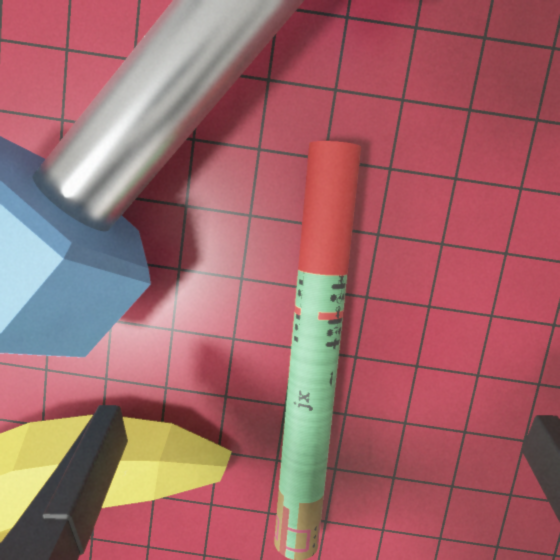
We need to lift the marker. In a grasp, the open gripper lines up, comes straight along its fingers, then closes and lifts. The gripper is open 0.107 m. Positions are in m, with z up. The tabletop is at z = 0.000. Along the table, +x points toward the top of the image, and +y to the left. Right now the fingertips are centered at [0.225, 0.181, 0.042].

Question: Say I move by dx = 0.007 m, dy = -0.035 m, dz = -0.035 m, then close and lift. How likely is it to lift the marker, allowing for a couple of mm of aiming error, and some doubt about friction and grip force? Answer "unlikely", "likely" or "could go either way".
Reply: likely
